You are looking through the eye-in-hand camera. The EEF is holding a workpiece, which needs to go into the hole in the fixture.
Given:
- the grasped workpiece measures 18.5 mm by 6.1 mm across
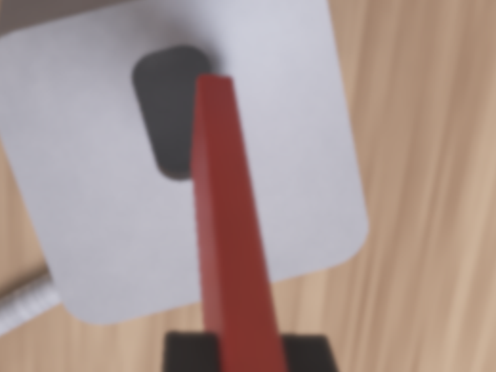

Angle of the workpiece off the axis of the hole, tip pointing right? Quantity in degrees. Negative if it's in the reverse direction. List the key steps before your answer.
Tip at (211, 122)
50 mm back along its center line: (237, 334)
If it were straight, that would be at (269, 327)
The difference has a component of 32.5 px left
At about 8.47 px/mm, that's 32.5 / 8.47 = 3.8 mm
Its rear end leans asin(3.8 / 50) = 4° that way, so its tip points right
Answer: +4
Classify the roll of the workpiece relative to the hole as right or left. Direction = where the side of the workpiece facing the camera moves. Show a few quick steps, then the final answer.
Across its tip, its midline runs from (197, 122) to (226, 123)
Matched to the hole, that would run from (197, 125) to (226, 119)
So it's rolled about 17° right
Answer: Right
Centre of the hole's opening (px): (182, 115)
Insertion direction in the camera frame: [-0.10, -0.40, 0.91]
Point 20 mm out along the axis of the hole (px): (196, 178)
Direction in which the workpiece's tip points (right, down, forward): [-0.02, -0.41, 0.91]
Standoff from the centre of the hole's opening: 3.6 mm
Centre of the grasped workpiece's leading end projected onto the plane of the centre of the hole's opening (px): (209, 112)
